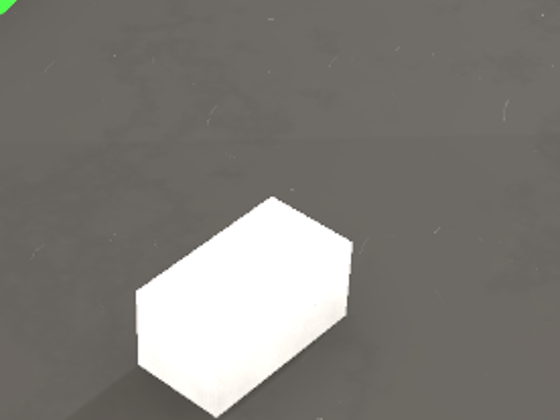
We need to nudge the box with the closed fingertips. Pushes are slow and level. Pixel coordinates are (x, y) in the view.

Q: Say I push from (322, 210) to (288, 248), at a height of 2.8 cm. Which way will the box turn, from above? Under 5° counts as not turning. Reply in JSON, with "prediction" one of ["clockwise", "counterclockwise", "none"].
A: {"prediction": "none"}
